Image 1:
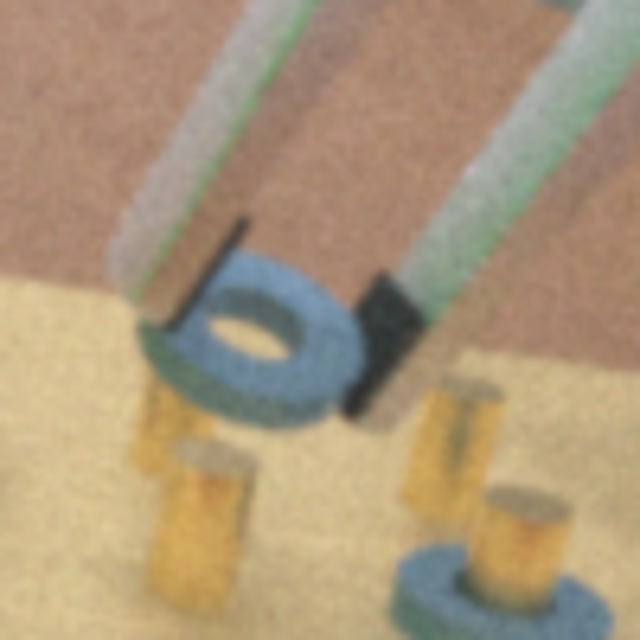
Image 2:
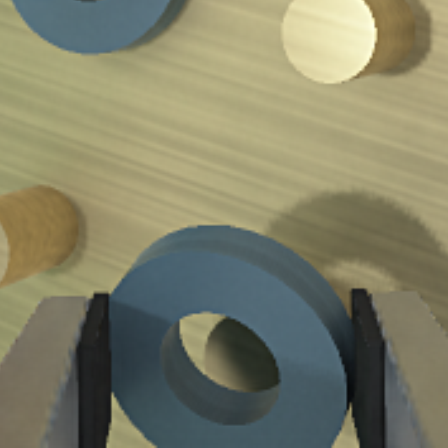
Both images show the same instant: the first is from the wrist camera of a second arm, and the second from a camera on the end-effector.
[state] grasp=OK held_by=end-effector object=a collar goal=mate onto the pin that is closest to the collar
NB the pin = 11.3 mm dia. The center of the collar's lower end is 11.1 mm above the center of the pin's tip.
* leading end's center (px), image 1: (240, 355)
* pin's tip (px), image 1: (216, 456)
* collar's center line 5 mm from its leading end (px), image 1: (254, 324)
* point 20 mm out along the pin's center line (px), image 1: (249, 302)
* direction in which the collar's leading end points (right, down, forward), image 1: [-0.24, 0.71, 0.66]
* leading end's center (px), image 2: (236, 338)
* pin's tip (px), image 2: (248, 363)
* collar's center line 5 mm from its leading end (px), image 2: (221, 366)
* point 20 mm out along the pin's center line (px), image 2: (177, 414)
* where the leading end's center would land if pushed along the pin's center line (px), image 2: (272, 314)
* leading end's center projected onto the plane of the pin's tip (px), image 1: (222, 438)

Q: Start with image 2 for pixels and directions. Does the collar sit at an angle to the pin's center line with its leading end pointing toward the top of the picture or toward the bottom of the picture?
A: up

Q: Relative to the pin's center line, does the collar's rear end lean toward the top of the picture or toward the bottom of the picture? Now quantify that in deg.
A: 20° down

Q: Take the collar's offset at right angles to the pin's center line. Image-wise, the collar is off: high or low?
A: High

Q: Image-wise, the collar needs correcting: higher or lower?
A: Lower

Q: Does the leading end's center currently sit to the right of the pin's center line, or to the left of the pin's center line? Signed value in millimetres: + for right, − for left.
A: 2.9

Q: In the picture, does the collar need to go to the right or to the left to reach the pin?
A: It needs to go to the left.
